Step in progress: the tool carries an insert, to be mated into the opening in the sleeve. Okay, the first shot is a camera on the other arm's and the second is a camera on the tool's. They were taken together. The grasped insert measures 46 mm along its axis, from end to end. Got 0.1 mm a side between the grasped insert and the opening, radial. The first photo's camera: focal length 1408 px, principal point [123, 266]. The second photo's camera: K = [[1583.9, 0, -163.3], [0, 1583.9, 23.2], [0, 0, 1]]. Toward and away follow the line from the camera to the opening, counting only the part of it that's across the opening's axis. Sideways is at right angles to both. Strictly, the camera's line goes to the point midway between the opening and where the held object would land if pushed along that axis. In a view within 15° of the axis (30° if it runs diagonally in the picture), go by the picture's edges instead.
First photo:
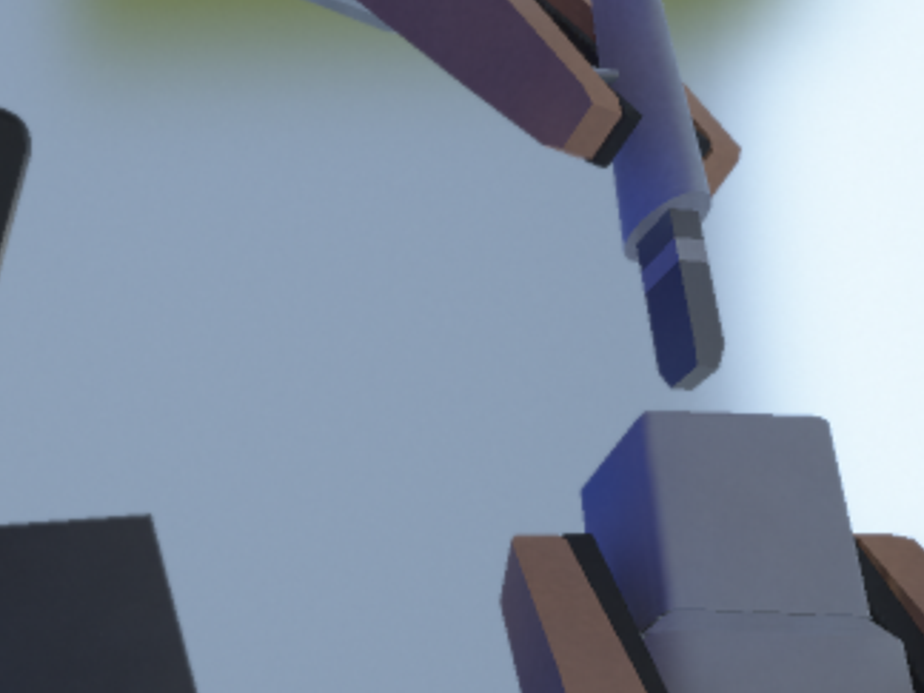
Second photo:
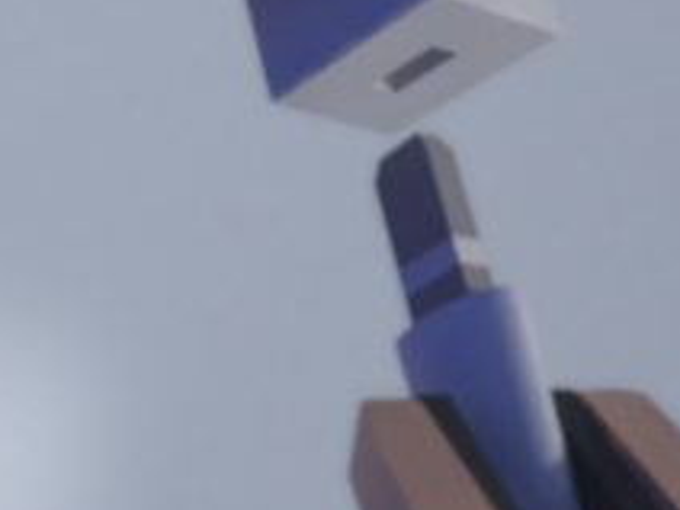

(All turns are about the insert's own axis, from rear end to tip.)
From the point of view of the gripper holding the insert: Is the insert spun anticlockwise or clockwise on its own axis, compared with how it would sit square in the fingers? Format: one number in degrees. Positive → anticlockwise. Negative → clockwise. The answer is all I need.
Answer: -21.3

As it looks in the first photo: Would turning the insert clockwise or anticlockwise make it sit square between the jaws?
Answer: Clockwise

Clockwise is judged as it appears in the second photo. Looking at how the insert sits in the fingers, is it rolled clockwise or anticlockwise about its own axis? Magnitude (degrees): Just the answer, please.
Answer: Clockwise, 21.3 deg
